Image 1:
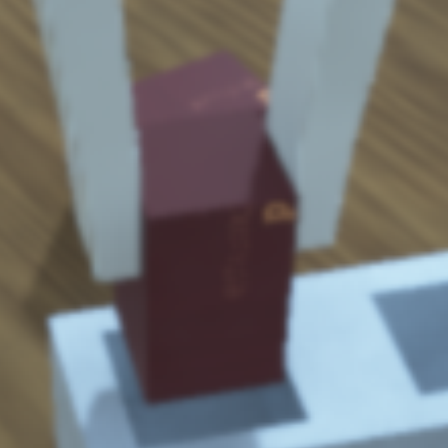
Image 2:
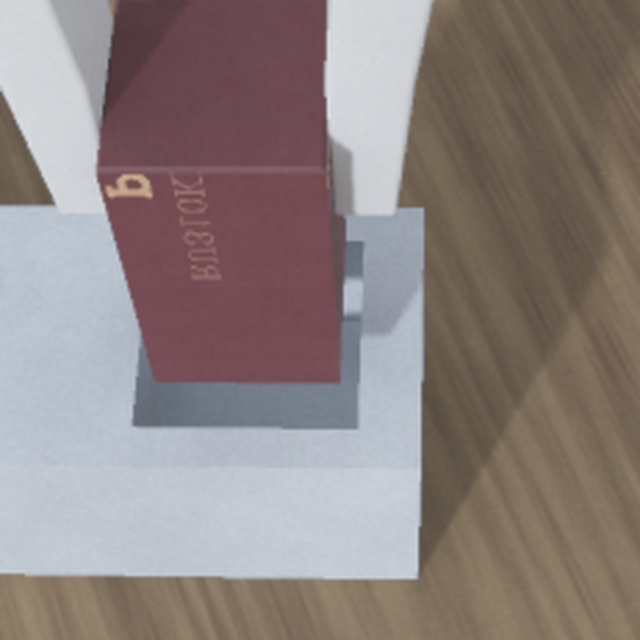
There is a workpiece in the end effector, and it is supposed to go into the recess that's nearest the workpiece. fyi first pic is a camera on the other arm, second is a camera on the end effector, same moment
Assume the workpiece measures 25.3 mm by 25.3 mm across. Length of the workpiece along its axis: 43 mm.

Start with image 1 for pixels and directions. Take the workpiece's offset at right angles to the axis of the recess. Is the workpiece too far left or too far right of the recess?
left
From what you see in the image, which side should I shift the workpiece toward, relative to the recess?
The right
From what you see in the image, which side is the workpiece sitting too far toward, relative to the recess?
The left
